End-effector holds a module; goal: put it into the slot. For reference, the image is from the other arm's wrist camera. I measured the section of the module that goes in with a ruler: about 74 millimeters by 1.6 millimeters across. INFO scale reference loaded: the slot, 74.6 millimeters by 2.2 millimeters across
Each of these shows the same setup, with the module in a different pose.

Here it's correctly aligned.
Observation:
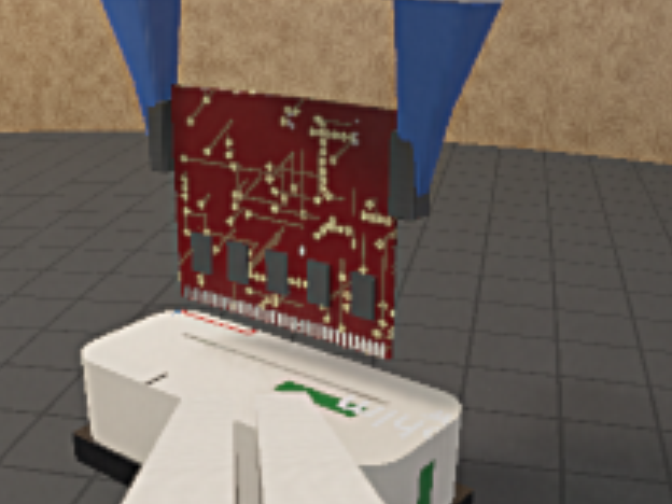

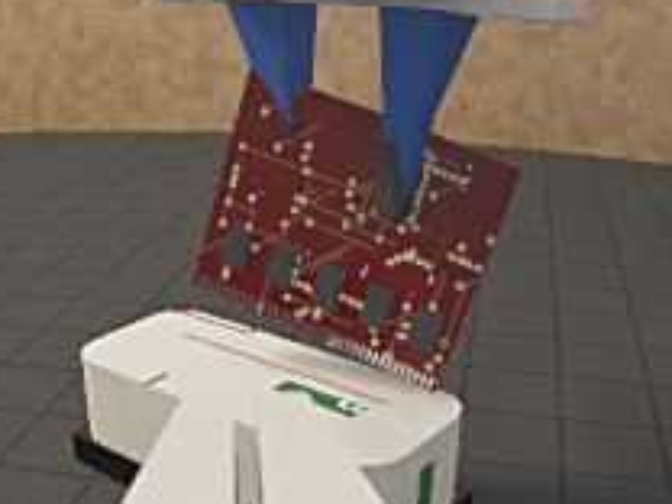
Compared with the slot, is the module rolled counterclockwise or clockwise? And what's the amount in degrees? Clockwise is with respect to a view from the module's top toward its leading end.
15 deg counterclockwise
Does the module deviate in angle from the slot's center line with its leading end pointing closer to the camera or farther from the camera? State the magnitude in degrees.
2 deg farther
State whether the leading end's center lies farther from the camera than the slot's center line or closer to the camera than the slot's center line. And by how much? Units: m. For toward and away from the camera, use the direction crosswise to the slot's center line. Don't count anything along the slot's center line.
0.005 m closer
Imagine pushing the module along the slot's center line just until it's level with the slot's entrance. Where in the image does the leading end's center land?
[310, 373]

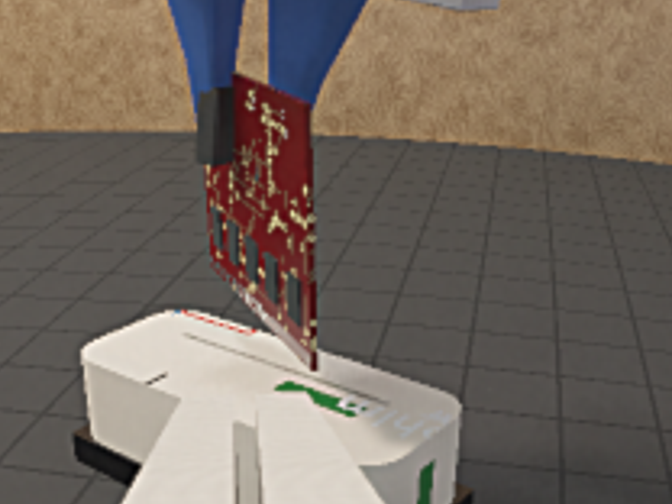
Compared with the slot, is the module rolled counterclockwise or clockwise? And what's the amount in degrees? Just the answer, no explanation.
28 deg clockwise
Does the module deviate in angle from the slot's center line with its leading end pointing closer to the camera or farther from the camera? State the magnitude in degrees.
3 deg farther
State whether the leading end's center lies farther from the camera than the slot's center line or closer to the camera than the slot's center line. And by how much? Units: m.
0.006 m closer
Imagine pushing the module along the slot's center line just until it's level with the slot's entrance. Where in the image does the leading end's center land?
[259, 376]

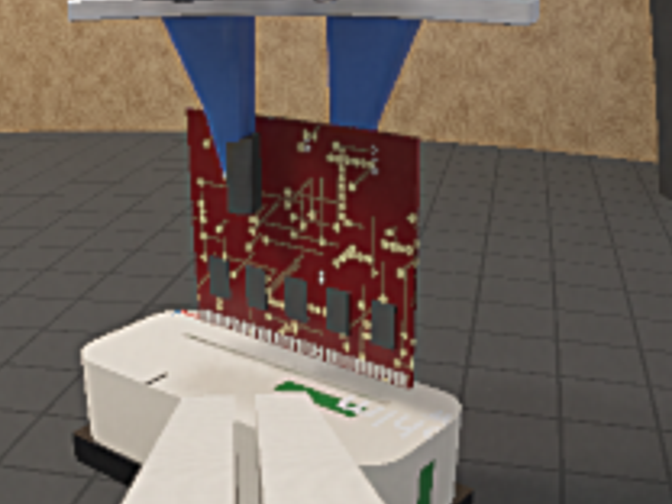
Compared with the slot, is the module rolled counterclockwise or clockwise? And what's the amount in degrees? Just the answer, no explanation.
1 deg clockwise
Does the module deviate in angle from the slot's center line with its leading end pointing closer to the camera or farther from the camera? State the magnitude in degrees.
0 deg
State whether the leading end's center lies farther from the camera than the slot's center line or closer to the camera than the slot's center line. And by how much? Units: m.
0.006 m closer
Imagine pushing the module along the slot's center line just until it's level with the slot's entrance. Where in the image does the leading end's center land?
[297, 375]

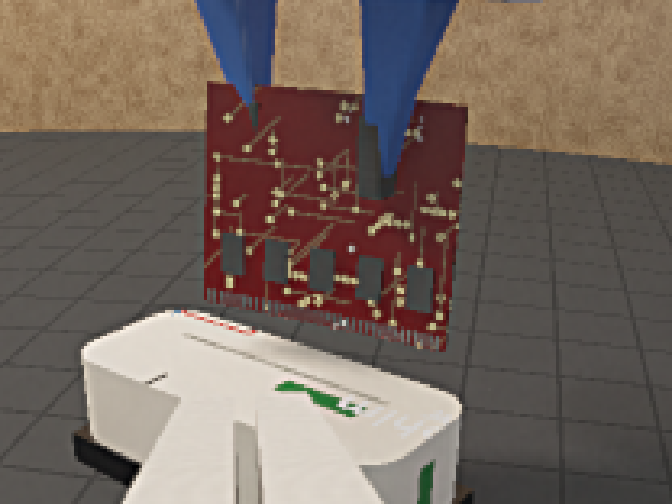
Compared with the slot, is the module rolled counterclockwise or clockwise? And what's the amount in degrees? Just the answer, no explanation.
10 deg counterclockwise
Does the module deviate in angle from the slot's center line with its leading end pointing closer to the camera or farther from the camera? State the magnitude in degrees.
3 deg closer
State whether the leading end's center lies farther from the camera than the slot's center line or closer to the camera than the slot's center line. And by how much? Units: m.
0.001 m closer
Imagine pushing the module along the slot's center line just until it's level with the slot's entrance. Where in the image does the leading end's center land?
[317, 367]

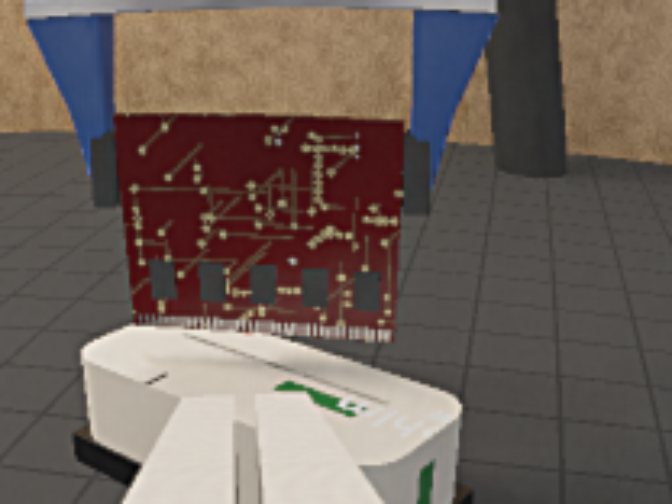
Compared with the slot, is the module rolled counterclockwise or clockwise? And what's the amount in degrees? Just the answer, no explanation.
31 deg counterclockwise
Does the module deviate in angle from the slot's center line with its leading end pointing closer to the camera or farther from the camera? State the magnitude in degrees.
7 deg farther
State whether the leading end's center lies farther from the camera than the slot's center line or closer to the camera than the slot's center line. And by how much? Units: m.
0.004 m farther
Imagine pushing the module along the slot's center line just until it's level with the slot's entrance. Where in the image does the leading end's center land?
[262, 360]

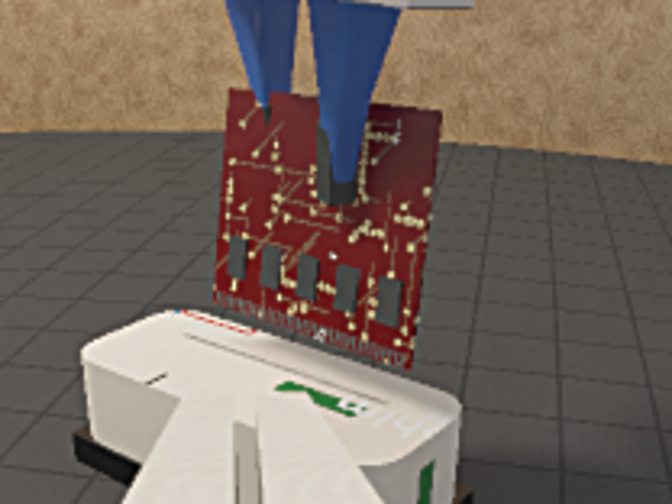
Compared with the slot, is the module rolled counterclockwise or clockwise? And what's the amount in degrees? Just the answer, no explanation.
7 deg clockwise
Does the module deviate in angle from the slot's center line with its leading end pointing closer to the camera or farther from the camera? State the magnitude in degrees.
8 deg closer
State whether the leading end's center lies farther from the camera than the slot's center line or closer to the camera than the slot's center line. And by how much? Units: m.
0.005 m closer
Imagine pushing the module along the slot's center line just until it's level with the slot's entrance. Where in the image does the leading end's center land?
[303, 374]

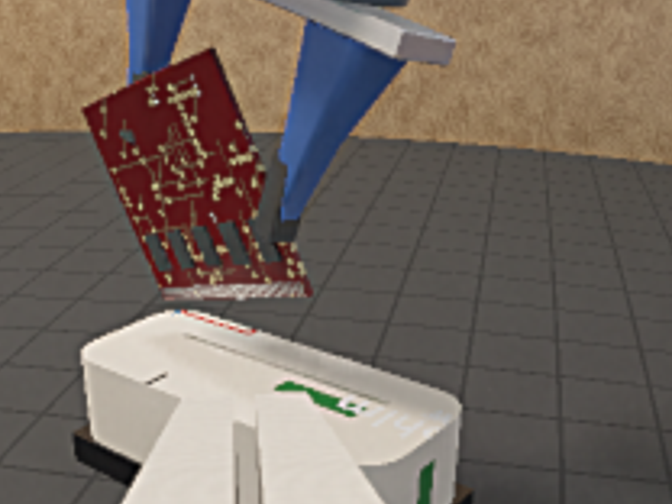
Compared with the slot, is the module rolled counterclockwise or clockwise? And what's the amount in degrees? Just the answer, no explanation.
11 deg clockwise
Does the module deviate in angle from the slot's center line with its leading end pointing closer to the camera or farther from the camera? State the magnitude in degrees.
7 deg closer
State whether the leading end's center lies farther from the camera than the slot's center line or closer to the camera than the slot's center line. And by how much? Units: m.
0.000 m
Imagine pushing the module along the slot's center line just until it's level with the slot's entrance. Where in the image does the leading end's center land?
[233, 367]
